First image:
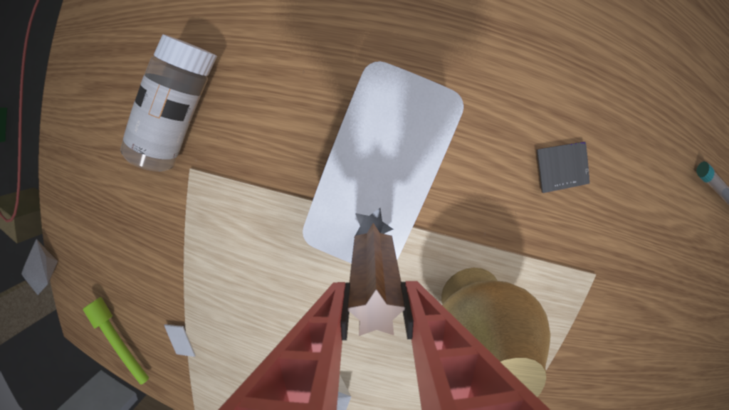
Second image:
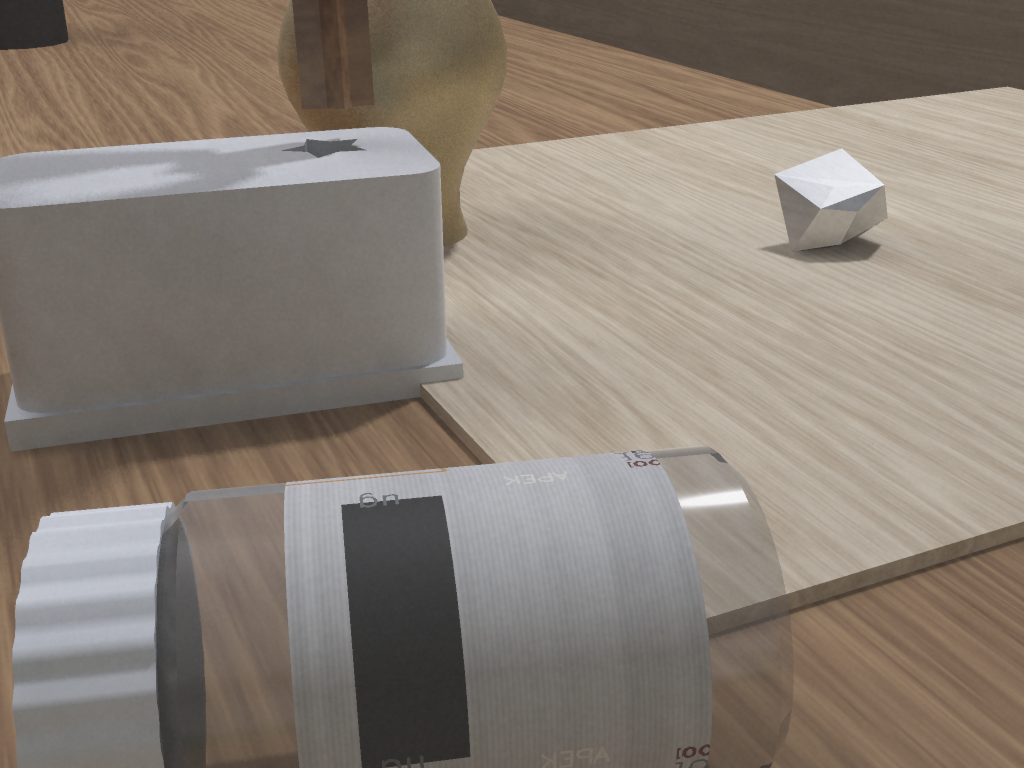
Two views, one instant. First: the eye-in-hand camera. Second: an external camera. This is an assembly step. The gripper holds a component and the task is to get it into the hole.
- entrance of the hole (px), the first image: (372, 227)
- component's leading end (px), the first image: (373, 241)
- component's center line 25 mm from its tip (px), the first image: (374, 270)
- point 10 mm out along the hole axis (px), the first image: (369, 234)
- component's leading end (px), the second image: (335, 106)
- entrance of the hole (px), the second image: (326, 147)
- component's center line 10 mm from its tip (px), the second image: (331, 53)
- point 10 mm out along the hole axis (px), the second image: (322, 96)
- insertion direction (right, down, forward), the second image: [0.01, 0.91, 0.41]
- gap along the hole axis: 7.4 mm
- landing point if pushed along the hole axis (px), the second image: (338, 143)
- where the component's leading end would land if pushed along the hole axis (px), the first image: (374, 235)
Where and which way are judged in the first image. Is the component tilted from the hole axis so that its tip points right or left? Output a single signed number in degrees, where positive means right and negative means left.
-6
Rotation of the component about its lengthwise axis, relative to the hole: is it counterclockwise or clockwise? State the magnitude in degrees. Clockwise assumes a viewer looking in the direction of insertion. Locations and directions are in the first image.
23° counterclockwise
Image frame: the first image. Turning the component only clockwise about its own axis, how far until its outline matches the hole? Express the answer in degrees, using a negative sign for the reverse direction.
23
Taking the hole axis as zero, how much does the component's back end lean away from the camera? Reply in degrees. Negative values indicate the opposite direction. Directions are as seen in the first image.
1
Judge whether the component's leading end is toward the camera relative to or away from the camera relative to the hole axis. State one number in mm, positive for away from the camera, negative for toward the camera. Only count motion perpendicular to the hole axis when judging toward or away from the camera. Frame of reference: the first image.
3.1
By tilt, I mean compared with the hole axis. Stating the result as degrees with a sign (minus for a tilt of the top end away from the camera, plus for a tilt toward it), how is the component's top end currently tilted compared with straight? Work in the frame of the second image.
-6°
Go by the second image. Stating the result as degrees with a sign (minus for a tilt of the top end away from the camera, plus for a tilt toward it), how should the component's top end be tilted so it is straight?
+6°
